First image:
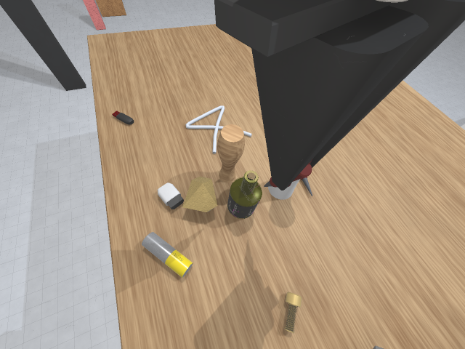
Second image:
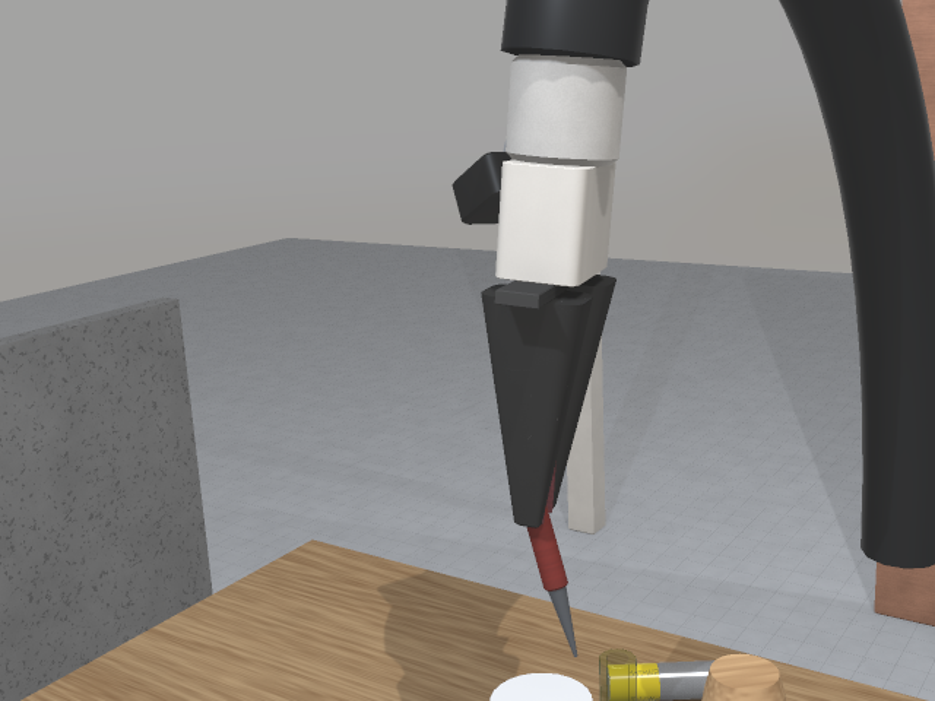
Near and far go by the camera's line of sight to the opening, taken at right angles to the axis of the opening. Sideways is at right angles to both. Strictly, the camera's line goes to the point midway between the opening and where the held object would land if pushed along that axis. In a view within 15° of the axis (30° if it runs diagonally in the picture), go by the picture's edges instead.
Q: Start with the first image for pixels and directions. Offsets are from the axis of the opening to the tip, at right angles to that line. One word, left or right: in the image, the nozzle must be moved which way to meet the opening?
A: left

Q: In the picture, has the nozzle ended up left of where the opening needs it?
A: No

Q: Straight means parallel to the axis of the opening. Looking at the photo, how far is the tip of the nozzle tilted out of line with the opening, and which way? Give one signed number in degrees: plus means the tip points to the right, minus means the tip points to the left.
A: -11°

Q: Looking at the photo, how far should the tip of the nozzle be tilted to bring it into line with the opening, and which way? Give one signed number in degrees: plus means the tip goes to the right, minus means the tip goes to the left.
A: 11°

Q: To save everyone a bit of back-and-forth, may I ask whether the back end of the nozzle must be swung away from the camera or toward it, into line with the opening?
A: Away

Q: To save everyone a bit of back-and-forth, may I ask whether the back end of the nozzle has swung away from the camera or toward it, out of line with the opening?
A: Toward

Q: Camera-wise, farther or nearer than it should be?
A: Nearer

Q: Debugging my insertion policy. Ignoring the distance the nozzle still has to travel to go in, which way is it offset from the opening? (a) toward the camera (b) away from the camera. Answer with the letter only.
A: a
